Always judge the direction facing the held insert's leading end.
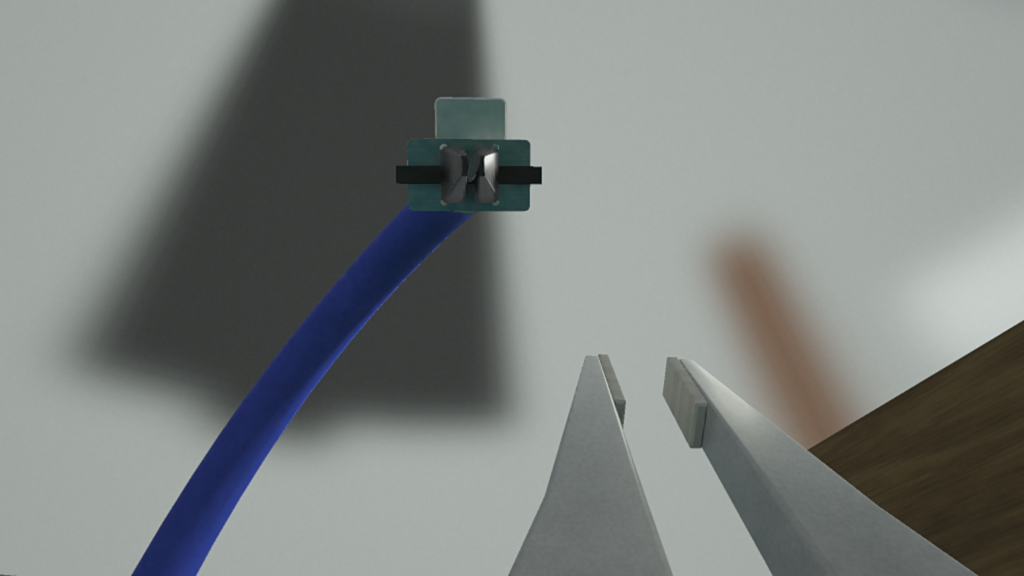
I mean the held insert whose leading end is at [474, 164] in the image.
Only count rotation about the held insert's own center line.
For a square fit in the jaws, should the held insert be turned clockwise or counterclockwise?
Counterclockwise

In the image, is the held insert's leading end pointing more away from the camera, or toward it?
Toward
